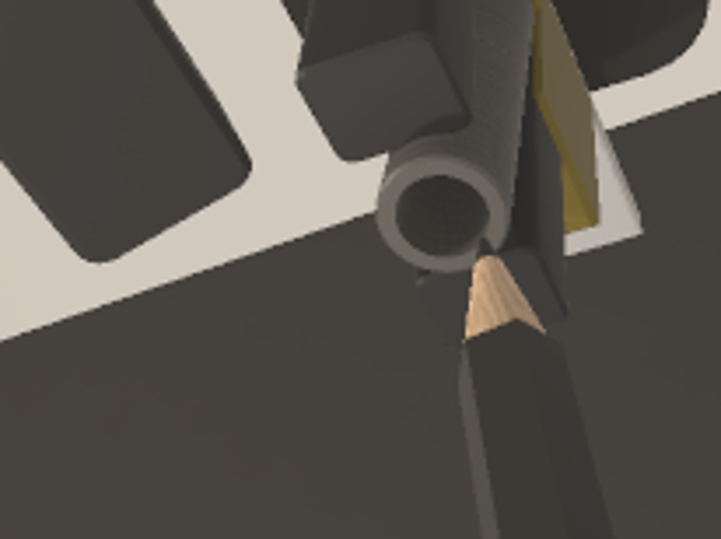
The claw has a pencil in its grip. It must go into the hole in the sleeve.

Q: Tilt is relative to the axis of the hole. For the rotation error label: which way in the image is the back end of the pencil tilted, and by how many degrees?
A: Right, 10°

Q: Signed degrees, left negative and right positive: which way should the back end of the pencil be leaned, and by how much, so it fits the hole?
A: -10°

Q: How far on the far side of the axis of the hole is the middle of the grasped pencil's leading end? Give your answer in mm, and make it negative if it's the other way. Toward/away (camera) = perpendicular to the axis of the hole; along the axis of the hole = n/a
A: -5.6

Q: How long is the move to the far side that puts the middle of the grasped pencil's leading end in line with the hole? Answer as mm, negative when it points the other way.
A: +5.6

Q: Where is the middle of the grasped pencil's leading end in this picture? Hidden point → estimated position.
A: (483, 240)

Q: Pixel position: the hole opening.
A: (442, 217)

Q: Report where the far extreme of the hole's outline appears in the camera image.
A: (436, 256)

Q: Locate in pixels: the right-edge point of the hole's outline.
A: (489, 225)

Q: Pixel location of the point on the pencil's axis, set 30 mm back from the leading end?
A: (528, 454)

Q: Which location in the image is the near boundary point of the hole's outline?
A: (449, 176)

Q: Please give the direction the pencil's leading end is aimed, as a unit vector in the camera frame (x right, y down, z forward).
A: [-0.20, -0.54, 0.82]

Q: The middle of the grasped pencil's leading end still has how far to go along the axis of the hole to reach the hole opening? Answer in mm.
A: 12.4 mm

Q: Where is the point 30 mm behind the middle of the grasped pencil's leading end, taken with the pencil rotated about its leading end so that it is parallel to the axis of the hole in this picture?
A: (452, 458)

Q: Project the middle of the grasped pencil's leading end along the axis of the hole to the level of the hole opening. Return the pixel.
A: (492, 174)

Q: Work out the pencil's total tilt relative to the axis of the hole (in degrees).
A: 10 degrees
